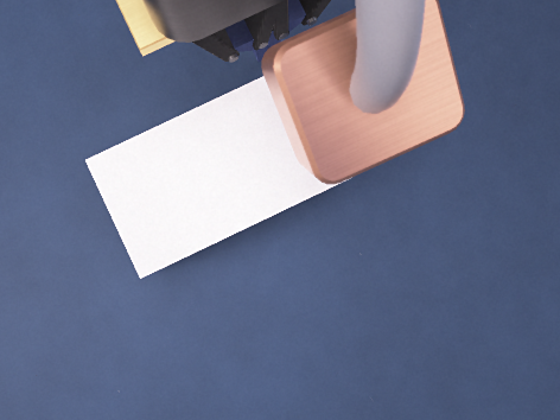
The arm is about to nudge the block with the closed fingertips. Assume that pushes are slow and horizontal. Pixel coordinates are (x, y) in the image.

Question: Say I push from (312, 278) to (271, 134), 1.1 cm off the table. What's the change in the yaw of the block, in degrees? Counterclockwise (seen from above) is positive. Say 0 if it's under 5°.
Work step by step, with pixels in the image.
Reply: In the image, it goes mostly up.
The center of mass is at (223, 173).
The push's line passes right of the center of mass.
Pushing up, right of the center of mass, turns it counterclockwise.
Answer: 27
